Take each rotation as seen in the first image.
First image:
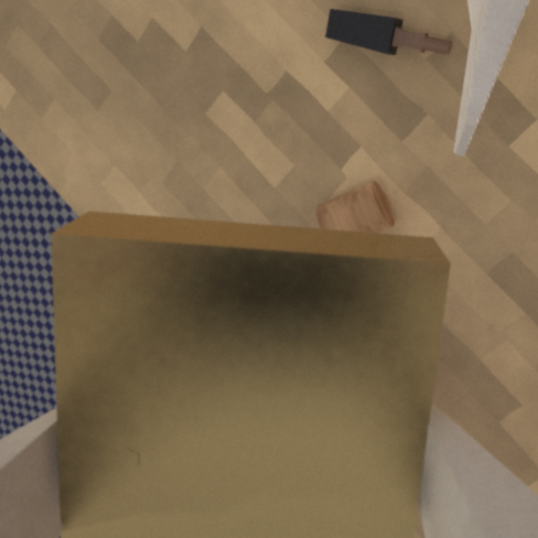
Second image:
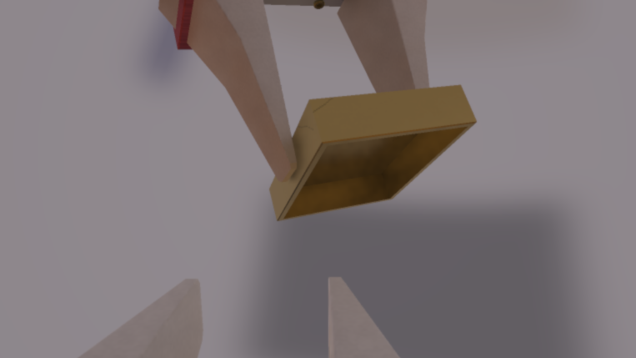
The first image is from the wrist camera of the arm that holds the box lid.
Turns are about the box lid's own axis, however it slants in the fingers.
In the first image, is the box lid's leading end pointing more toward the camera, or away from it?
away
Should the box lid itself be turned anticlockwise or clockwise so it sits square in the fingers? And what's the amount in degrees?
4° anticlockwise
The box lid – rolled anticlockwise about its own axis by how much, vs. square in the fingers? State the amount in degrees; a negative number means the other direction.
-4
